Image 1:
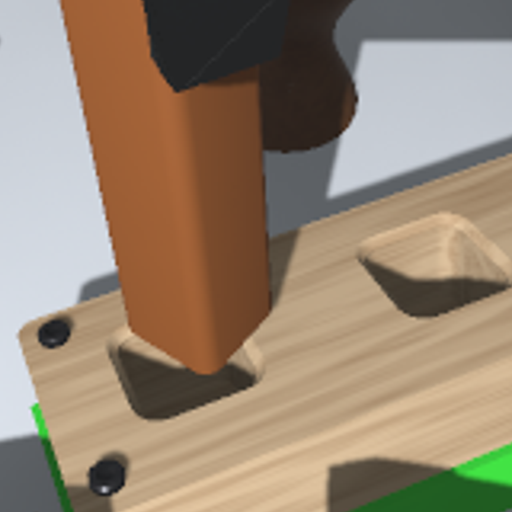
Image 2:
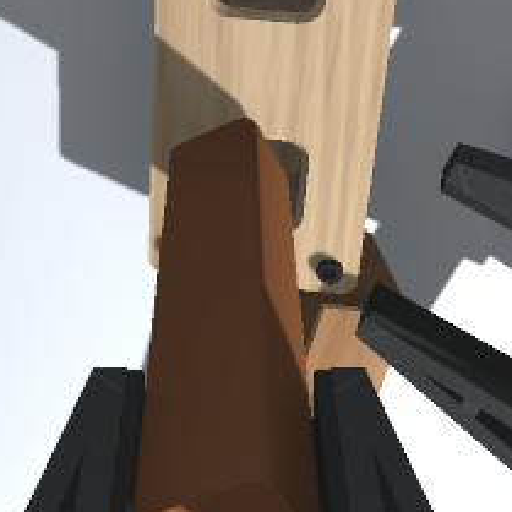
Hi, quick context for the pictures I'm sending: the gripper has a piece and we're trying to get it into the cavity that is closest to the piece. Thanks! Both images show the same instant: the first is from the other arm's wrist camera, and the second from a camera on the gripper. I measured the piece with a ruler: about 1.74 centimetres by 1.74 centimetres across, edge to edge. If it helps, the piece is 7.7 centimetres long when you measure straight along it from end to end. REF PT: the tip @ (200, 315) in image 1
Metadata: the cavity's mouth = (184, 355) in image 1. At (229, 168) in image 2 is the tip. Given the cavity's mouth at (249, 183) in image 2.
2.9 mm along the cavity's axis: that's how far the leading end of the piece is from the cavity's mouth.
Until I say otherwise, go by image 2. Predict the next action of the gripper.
Swing the piece's rear end 6° left, pivoting on its tip. Turn it 30° clockwise, as seen from its rear end. Move the piece 4 mm right and 4 mm farther from the camera. Then slide it straight in.
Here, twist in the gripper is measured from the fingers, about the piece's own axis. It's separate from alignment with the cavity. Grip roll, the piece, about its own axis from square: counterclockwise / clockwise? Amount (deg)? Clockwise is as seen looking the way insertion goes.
Counterclockwise, 26°
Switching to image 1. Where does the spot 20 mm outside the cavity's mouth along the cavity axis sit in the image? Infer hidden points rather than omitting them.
(165, 256)
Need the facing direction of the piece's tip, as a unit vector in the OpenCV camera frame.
[0.09, 0.73, 0.67]
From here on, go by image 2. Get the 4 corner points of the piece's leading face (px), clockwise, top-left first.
(164, 150), (251, 112), (292, 187), (208, 222)
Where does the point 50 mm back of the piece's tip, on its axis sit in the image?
(229, 369)
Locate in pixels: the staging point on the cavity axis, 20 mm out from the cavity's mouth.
(238, 248)
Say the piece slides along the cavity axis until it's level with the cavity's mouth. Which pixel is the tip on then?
(230, 160)
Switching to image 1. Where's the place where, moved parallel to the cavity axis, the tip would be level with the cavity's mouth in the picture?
(202, 328)
